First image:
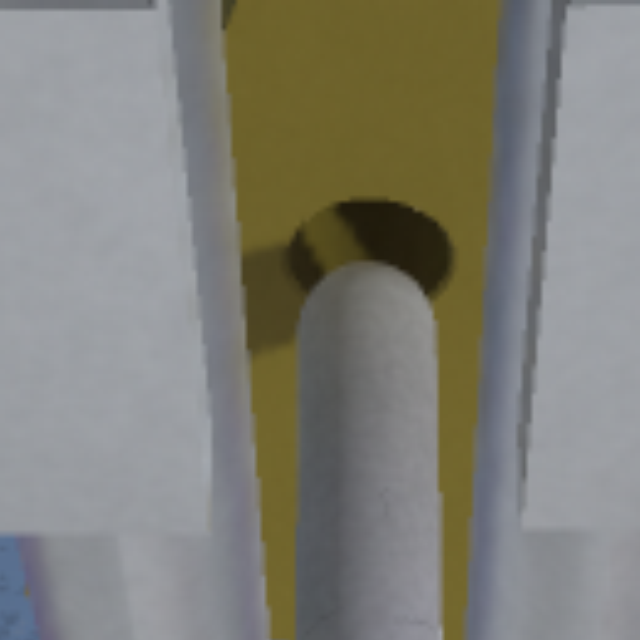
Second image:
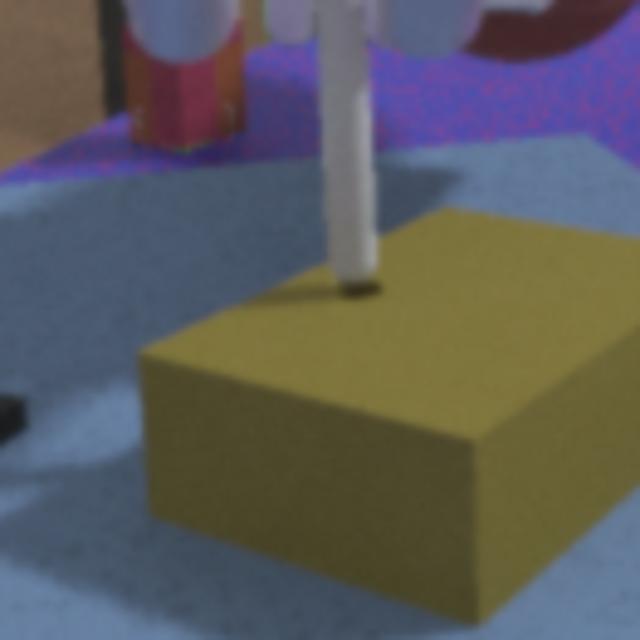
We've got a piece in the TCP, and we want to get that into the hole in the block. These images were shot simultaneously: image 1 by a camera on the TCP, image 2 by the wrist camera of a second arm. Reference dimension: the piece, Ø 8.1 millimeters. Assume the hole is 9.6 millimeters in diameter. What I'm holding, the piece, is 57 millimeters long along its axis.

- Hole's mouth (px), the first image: (369, 261)
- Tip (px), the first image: (366, 280)
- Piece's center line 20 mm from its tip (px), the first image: (368, 566)
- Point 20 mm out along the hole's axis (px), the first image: (372, 546)
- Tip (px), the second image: (352, 282)
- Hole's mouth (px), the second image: (354, 289)
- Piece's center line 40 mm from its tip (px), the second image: (342, 48)
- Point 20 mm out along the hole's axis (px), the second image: (349, 175)
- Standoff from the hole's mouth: 1.3 mm
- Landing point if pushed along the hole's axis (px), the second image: (353, 289)
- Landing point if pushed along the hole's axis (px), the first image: (366, 262)
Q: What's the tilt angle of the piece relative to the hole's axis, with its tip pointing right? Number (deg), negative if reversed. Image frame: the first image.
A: 0
